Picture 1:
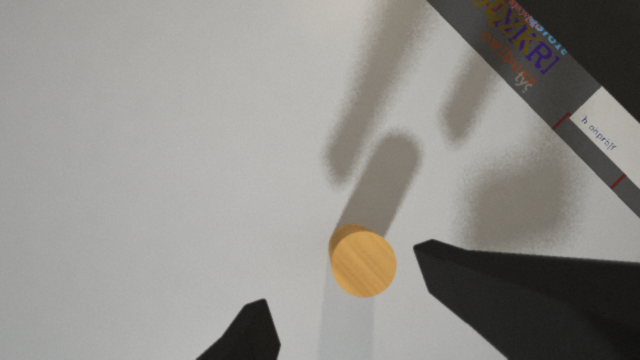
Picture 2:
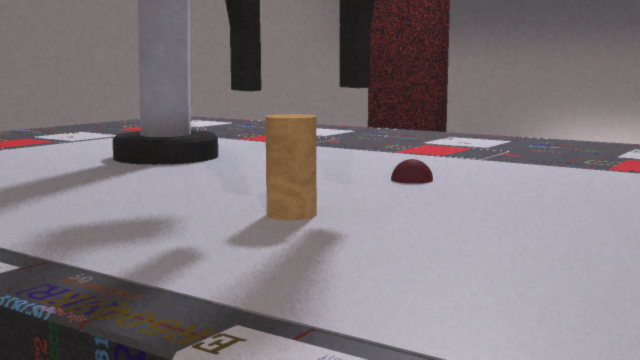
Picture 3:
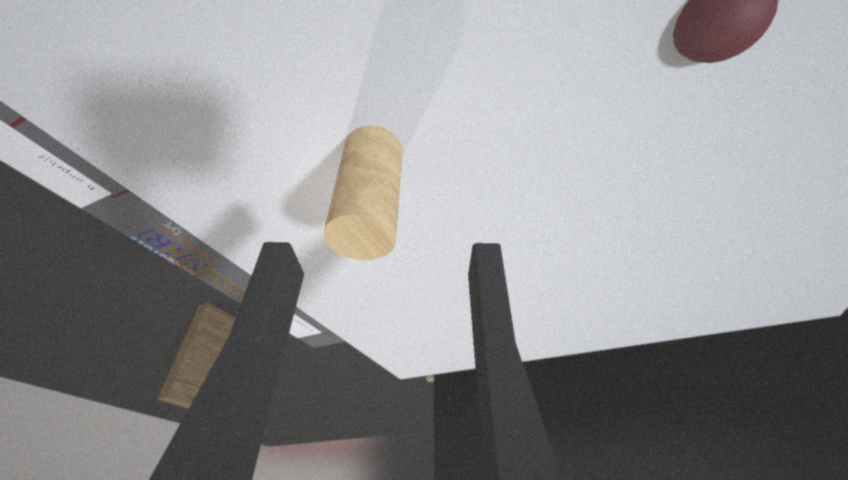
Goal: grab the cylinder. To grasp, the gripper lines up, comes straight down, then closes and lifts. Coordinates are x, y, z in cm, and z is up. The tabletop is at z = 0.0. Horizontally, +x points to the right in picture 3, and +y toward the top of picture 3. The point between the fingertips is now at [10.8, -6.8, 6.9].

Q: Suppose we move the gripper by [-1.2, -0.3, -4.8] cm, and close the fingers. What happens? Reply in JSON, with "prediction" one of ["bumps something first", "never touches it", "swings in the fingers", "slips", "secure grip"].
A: {"prediction": "secure grip"}
